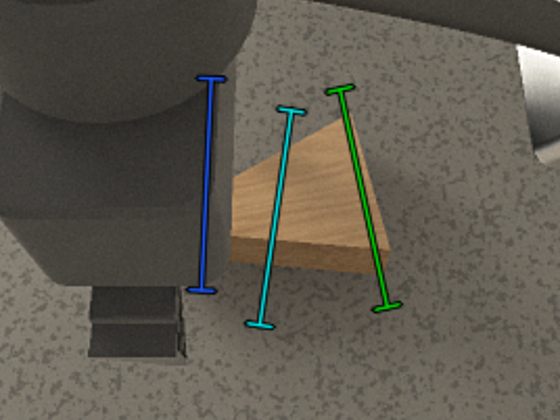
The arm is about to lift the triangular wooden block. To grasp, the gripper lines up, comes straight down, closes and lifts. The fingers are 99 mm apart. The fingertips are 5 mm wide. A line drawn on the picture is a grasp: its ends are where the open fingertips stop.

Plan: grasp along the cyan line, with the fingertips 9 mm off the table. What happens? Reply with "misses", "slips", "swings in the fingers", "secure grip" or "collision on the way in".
secure grip
